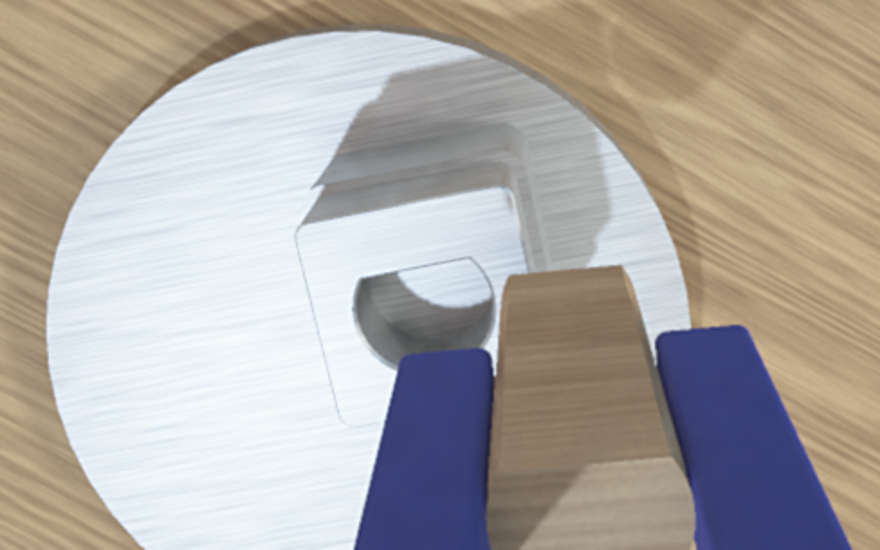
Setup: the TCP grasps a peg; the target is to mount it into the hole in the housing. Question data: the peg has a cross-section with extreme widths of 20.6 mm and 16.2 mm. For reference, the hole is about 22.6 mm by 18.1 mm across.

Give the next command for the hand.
Twist the peg 6° counterclockwise, as seen from its rear end. Shift the peg 22.5 mm left and 7.3 mm to the far side. Then guide it straight in.
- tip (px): (568, 306)
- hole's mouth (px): (424, 309)
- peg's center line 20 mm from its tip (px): (575, 376)
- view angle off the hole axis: 27°
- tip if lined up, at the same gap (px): (416, 339)
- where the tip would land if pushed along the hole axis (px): (565, 278)
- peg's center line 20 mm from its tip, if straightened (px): (575, 378)
